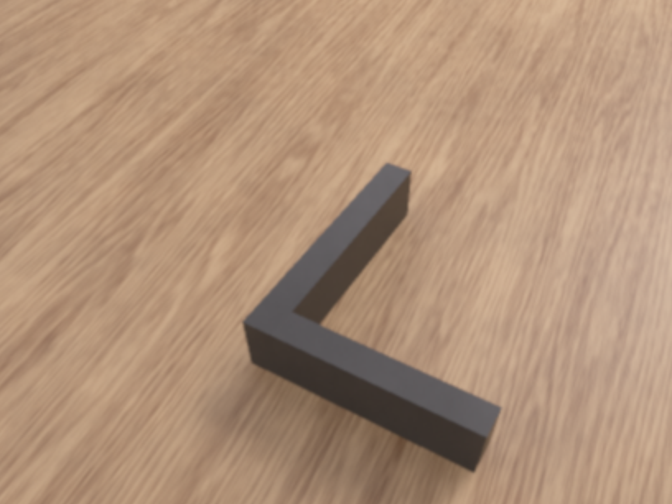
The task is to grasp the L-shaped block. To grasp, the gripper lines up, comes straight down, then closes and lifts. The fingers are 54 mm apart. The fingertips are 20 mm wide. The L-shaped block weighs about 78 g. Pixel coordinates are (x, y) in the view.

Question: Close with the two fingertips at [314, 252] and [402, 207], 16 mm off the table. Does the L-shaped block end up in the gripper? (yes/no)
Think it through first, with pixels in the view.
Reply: Way in: a finger hits the L-shaped block at [392, 178].
Answer: no
